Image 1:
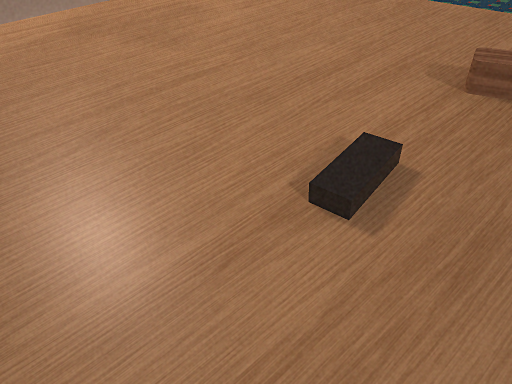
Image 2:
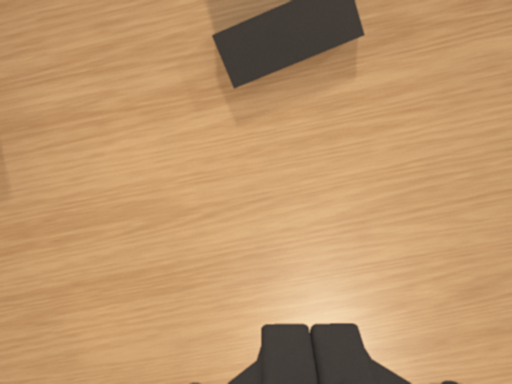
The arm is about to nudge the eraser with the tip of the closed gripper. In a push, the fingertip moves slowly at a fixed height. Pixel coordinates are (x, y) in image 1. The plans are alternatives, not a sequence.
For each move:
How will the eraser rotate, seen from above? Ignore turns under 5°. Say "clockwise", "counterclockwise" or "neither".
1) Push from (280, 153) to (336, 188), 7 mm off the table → counterclockwise
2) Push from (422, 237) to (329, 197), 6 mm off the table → clockwise
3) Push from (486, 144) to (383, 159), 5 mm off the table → counterclockwise
